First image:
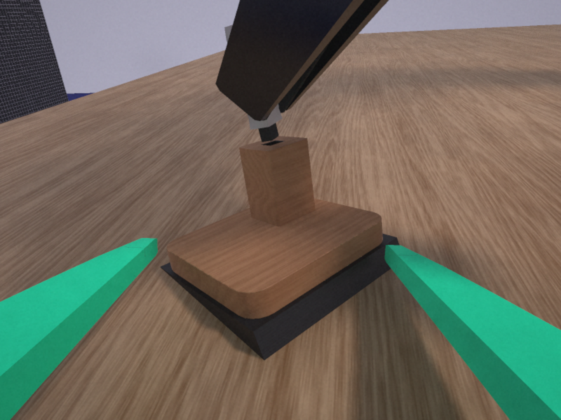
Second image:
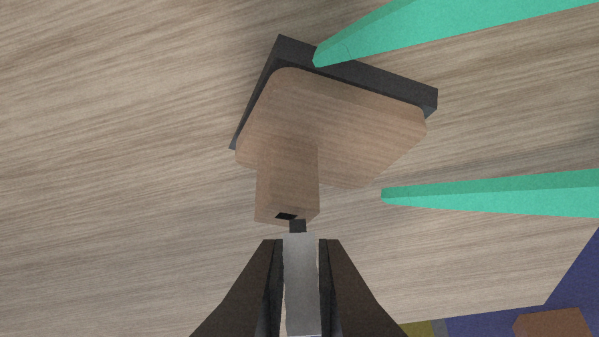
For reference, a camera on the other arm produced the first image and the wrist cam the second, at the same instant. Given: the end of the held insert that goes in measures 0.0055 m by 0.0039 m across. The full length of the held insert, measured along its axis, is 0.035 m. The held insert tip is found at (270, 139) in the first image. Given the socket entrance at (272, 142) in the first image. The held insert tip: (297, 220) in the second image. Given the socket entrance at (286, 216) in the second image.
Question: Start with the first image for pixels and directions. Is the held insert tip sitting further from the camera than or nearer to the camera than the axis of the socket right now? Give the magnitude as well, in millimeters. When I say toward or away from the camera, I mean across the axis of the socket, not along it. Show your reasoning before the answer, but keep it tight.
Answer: The first image: tip at (270, 139), socket at (272, 142)
The second image: tip at (297, 220), socket at (286, 216)
Let g be the gap along the axis, d the offset away from the first image's camera, and s the offset to the right in the first image
s ≈ -0.6 mm
In the first image it looks 1.3 mm out along the axis: 0.98 g + 0.2 d = 1.3
In the second image it looks 3.7 mm across the axis (right is positive): -0.87 d - 0.49 s = 3.7
Solving: g = 2.1 mm, d = -3.9 mm
Answer: nearer, 3.9 mm
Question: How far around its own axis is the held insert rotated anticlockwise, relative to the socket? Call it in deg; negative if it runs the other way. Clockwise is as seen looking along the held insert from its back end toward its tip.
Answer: 25
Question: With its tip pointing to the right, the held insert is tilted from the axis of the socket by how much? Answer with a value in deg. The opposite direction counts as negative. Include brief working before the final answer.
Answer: Tip at (270, 139)
10 mm back along its center line: (262, 108)
If it were straight, that would be at (265, 108)
The difference has a component of 3.1 px to the left
At about 3.16 px/mm, that's 3.1 / 3.16 = 1.0 mm
Its back end leans asin(1.0 / 10) = 6° that way, so its tip points to the right
Answer: 6
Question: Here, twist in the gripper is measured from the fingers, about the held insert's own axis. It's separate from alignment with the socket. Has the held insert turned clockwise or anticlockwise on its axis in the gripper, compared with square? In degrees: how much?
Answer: 0°
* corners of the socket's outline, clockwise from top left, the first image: (261, 144), (275, 140), (284, 141), (270, 145)
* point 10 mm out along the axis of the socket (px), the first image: (268, 112)
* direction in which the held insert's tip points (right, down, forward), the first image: [0.23, 0.90, 0.36]
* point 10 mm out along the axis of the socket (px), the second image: (286, 245)
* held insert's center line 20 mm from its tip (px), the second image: (301, 283)
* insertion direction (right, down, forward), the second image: [0.00, -0.86, 0.52]
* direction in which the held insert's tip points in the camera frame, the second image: [-0.06, -0.89, 0.44]
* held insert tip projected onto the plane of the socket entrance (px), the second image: (297, 215)
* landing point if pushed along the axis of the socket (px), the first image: (271, 145)
